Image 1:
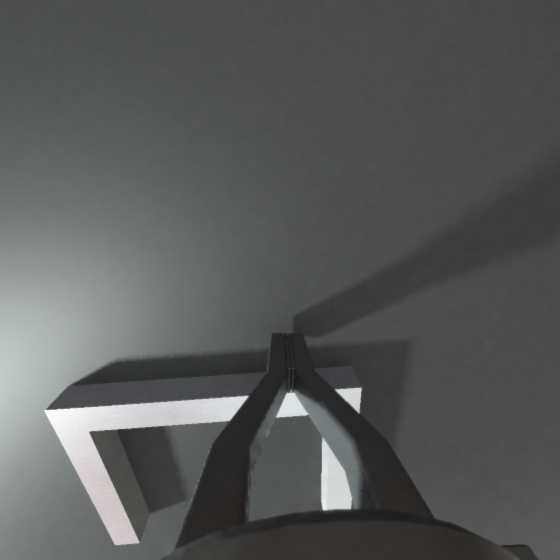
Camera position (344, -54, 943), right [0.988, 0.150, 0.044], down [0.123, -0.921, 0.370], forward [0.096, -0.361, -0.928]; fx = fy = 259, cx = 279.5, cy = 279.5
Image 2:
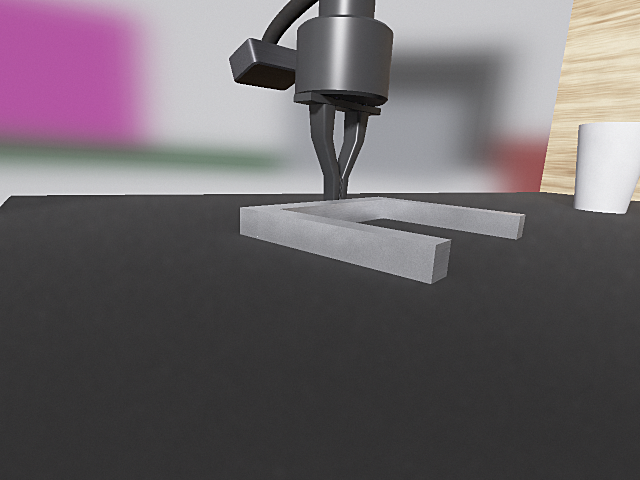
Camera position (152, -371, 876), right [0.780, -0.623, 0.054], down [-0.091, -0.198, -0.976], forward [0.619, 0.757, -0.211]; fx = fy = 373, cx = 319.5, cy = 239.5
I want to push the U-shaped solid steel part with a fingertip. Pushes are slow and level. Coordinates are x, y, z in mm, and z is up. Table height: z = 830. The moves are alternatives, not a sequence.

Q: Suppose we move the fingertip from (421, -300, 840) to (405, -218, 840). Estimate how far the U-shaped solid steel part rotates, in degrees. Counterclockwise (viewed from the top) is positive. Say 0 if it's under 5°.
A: 18

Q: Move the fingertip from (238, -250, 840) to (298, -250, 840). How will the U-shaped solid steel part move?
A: It slides, and turns counterclockwise by about 10° (seen from above).

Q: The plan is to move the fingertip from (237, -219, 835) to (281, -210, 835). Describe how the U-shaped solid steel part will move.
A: It slides along with almost no turn.

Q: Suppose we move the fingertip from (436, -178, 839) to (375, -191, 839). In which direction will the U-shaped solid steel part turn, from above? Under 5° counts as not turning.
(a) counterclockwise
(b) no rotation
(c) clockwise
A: b

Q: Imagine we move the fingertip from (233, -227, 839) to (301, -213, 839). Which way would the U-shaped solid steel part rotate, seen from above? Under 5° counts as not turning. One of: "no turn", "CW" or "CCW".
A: no turn

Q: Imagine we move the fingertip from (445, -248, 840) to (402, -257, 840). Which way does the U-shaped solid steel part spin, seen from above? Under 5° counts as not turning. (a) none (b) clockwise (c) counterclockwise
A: b

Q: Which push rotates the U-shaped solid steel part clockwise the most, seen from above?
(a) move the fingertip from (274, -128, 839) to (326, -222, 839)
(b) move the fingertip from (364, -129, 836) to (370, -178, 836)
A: (b)

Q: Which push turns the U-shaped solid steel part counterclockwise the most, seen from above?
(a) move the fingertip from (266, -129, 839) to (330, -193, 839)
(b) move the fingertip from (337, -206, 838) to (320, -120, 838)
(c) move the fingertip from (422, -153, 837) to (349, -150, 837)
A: (c)

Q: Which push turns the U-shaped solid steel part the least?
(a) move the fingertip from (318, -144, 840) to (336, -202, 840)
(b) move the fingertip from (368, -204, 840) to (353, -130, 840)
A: (a)
